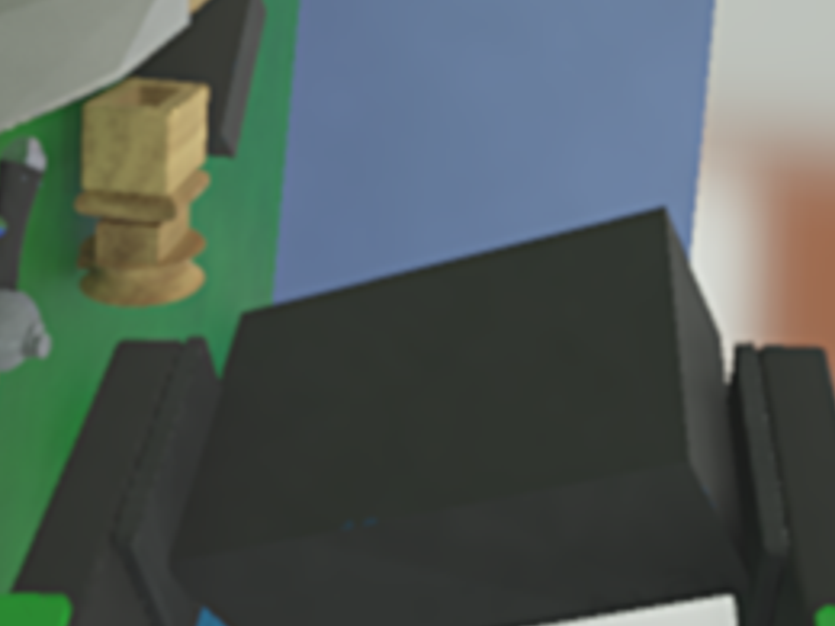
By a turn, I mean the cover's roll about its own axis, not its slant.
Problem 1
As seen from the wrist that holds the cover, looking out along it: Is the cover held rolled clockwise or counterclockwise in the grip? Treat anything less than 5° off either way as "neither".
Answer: counterclockwise
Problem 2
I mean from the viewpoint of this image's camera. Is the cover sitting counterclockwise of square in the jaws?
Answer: yes
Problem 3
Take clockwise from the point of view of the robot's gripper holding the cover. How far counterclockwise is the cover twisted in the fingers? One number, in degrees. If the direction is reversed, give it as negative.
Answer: 20
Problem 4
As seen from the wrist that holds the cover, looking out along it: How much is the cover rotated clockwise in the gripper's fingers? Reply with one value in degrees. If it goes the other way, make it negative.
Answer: -20
